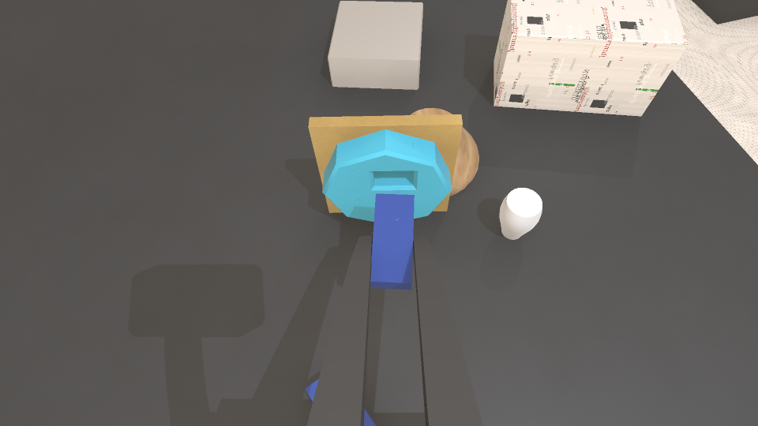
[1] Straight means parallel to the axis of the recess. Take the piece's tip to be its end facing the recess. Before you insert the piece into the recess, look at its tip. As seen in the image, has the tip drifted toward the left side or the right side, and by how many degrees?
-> The right side, 3.1 degrees

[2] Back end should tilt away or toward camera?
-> toward

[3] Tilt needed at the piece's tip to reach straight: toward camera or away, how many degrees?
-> Away, 7.1°

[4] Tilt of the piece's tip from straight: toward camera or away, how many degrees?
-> Toward, 7.1°

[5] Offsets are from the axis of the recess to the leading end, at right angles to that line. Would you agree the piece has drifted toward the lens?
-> Yes

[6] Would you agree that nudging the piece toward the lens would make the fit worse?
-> Yes

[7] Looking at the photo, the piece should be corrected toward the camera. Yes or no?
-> No
